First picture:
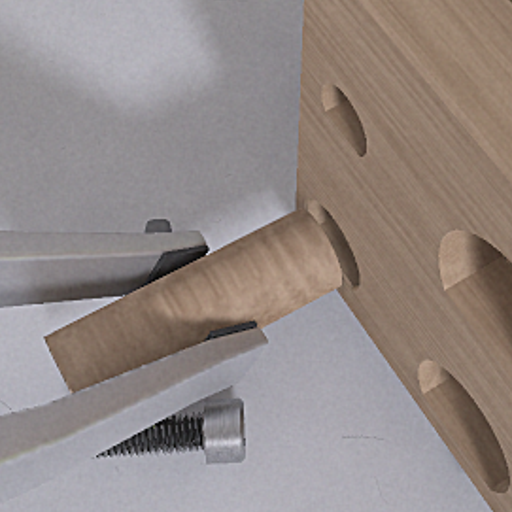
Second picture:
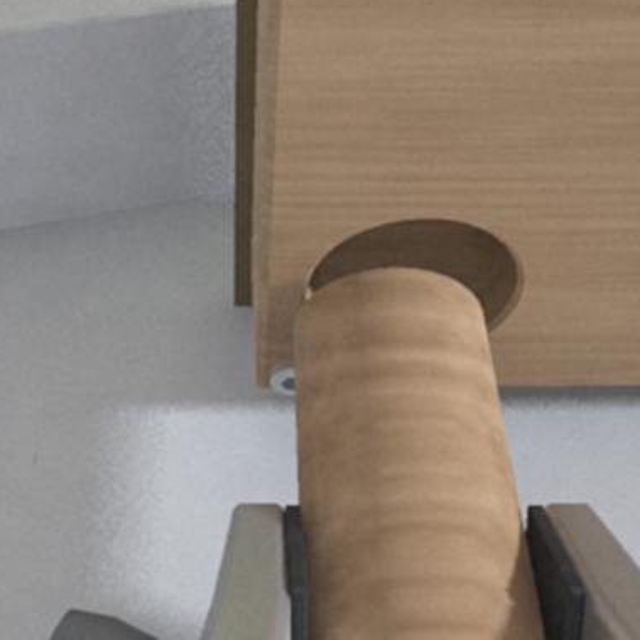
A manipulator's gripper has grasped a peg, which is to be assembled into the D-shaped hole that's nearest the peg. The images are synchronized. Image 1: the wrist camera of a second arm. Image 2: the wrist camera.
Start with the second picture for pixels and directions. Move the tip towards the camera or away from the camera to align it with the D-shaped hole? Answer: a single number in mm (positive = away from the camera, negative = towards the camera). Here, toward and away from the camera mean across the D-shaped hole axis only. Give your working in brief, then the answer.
The second picture: tip at [387, 329], D-shaped hole at [411, 294]
The first picture: tip at [319, 247], D-shaped hole at [331, 244]
Let g be the gap along the axis, d the offset away from the second picture's camera, and s the offset to the right in the second picture
s ≈ -4.1 mm
In the second picture it looks 4.3 mm out along the axis: 0.79 g + 0.62 d + 0.01 s = 4.3
In the first picture it looks -0.9 mm across the axis (down is positive): 0.57 d + 0.82 s = -0.9
Solving: g = 2.1 mm, d = 4.3 mm
So: -4.3
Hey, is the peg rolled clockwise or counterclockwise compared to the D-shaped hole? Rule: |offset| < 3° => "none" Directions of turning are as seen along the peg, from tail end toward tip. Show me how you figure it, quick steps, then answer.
Across its tip, its midline runs from [293, 328] to [481, 329]
Matched to the D-shaped hole, that would run from [293, 327] to [481, 330]
So it's rolled about 1° counterclockwise
So: none
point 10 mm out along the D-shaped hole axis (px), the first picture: [303, 259]
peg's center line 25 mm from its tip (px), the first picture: [246, 285]
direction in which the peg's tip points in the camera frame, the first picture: [0.85, -0.42, 0.31]
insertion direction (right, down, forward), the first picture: [0.84, -0.44, 0.32]
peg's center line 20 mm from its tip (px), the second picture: [401, 454]
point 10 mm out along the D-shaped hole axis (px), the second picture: [421, 353]
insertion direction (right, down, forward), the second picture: [-0.02, -0.72, 0.69]
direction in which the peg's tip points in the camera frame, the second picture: [0.01, -0.73, 0.69]
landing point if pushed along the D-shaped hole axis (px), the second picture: [385, 316]
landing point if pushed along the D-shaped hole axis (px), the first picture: [325, 244]
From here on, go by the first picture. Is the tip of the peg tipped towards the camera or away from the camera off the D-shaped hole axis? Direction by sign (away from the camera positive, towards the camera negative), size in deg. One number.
-1
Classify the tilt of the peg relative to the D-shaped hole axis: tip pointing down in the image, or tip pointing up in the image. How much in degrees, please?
1° down
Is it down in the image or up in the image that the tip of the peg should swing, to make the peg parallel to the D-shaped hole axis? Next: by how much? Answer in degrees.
1° up
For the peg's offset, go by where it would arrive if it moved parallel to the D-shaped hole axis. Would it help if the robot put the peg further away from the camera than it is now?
No
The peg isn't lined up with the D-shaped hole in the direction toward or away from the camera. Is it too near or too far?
Too far
